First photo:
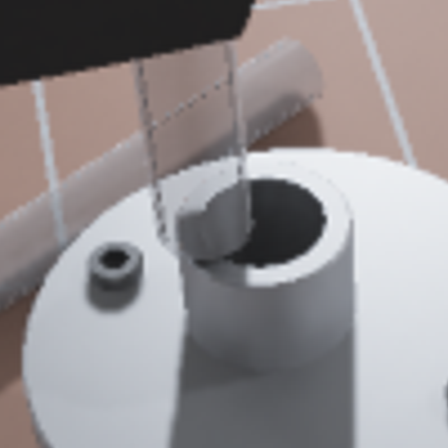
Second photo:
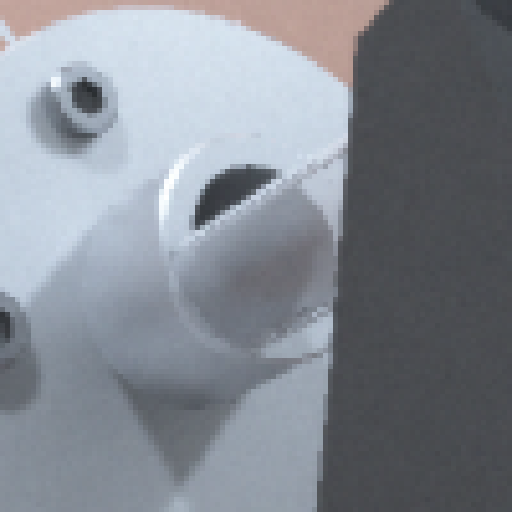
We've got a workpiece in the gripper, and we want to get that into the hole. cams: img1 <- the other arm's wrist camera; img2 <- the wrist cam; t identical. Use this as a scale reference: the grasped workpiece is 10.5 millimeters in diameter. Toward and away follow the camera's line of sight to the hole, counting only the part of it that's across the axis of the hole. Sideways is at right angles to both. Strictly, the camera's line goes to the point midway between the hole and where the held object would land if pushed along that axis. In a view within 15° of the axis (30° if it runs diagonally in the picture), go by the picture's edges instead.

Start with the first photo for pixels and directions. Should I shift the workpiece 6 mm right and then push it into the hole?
Yes. It's already straight, so go ahead.
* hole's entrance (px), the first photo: [263, 221]
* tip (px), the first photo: [204, 226]
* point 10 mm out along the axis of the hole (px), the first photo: [257, 155]
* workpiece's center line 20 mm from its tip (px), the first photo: [187, 87]
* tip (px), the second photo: [227, 290]
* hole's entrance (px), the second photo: [266, 245]
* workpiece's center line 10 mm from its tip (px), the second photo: [297, 250]
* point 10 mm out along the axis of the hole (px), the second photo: [336, 203]
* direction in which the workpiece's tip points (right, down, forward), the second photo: [-0.53, 0.40, 0.75]
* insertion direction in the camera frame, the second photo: [-0.53, 0.40, 0.75]
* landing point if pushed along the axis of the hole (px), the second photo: [222, 294]
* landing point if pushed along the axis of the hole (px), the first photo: [204, 231]

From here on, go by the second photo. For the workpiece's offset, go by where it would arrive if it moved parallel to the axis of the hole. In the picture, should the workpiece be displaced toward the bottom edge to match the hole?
No

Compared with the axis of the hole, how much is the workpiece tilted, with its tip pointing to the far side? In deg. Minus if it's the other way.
0
